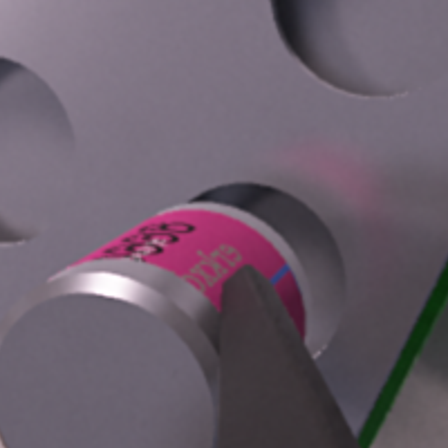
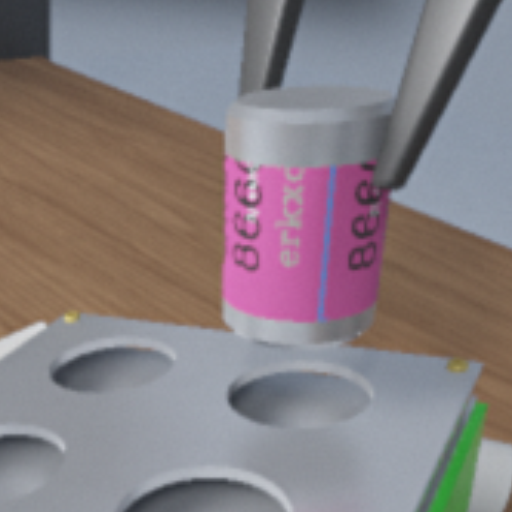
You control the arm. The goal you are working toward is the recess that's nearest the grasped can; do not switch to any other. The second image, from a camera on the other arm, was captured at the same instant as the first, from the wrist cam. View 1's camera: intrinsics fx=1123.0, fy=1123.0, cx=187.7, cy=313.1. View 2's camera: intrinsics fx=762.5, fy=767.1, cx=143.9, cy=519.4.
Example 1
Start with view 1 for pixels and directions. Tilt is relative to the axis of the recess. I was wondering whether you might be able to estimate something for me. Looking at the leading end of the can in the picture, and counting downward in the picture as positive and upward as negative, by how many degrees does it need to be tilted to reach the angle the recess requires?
+3°
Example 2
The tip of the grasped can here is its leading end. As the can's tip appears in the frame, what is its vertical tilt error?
Tip tilted up
